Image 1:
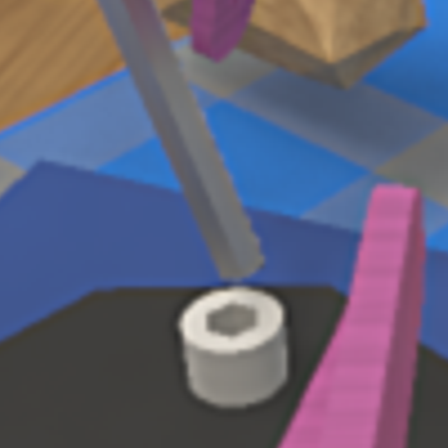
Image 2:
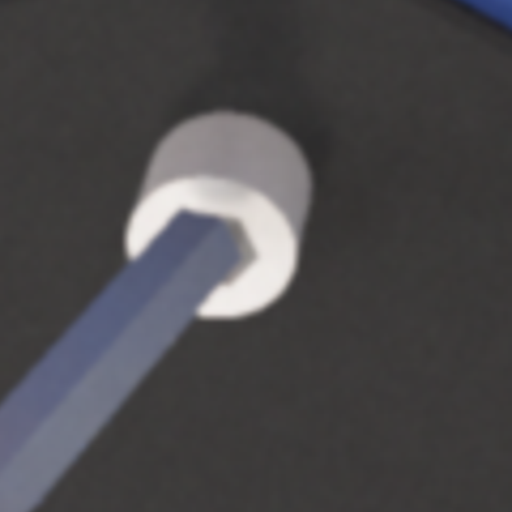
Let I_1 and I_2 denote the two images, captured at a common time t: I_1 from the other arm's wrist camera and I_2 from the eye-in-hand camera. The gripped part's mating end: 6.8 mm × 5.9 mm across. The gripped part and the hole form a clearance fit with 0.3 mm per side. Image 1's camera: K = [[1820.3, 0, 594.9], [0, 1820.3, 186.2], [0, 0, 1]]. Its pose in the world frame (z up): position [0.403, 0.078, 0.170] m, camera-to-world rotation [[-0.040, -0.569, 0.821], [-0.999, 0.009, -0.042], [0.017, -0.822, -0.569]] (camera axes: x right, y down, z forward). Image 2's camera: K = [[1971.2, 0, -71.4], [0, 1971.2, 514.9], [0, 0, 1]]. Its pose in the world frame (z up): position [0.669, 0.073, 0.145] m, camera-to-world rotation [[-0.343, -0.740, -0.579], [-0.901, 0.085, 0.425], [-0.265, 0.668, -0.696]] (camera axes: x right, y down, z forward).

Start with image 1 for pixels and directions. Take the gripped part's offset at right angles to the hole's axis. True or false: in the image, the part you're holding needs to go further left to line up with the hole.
True
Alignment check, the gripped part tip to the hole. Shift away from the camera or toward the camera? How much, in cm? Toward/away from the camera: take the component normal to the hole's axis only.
Toward, 0.37 cm
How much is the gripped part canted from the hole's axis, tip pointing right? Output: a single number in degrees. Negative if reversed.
15
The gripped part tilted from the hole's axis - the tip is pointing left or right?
Right
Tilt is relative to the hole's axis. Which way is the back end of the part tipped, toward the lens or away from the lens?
Away from the lens
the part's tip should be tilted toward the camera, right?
no
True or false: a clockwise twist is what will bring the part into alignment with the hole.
True
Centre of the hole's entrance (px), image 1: (232, 319)
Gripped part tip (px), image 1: (243, 268)
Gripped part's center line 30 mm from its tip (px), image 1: (155, 68)
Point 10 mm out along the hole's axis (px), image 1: (224, 258)
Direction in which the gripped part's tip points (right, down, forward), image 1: [0.26, 0.83, 0.48]
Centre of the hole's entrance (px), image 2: (210, 249)
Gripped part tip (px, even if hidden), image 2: (203, 242)
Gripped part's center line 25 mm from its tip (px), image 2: (32, 439)
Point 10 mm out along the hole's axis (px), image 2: (188, 327)
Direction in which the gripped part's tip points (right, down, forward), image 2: [0.53, -0.60, 0.60]
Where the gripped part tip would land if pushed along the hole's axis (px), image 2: (215, 202)
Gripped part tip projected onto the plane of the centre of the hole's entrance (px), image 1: (247, 300)
